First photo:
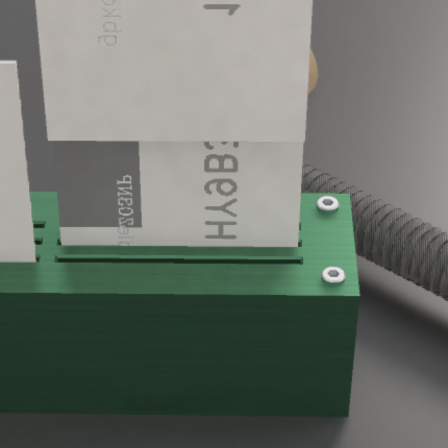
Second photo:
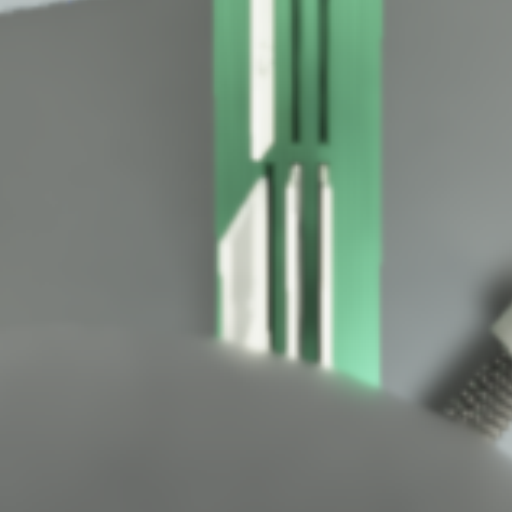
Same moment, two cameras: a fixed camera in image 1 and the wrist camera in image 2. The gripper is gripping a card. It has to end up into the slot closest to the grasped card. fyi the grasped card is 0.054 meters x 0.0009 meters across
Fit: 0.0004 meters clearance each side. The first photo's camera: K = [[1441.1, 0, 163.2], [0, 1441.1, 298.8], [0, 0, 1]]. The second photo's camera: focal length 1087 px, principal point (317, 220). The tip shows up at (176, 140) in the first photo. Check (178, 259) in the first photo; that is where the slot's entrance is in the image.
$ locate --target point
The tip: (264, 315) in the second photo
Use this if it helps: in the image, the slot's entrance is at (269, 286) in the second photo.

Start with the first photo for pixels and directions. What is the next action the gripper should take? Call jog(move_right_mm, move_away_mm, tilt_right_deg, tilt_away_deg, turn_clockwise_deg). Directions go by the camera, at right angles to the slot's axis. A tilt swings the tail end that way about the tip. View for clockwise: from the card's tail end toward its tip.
jog(0.1, -0.3, 0, 0, 0)
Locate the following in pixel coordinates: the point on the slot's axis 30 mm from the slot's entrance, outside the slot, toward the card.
(176, 150)
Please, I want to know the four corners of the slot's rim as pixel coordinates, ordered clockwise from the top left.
(59, 255), (298, 257), (298, 262), (59, 260)
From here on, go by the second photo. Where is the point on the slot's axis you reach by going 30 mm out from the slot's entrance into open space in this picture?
(263, 313)
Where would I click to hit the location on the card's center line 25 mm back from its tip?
(257, 346)
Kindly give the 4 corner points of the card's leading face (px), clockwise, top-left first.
(261, 185), (265, 185), (267, 441), (262, 441)
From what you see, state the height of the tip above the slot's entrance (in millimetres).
32.2 mm
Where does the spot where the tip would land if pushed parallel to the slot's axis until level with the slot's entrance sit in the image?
(270, 285)
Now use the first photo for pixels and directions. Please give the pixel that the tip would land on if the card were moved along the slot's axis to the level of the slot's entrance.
(178, 258)
